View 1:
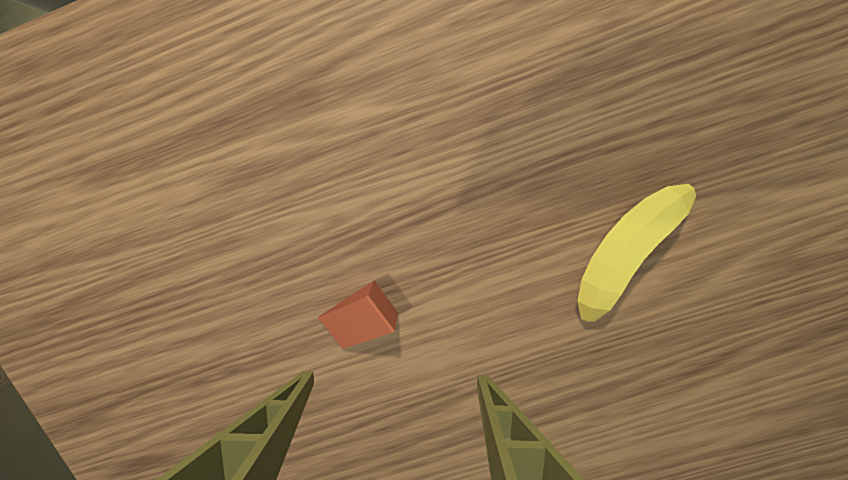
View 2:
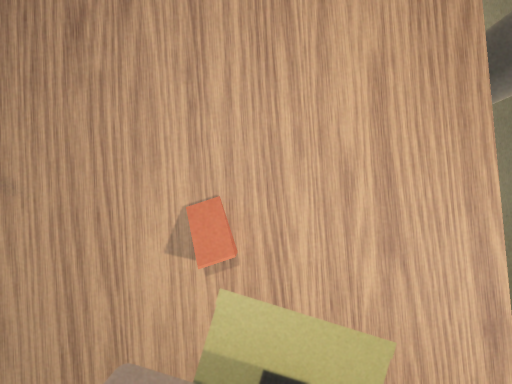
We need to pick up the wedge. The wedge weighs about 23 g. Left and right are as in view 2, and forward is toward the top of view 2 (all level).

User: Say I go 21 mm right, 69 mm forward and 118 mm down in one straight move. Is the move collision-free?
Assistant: Yes.
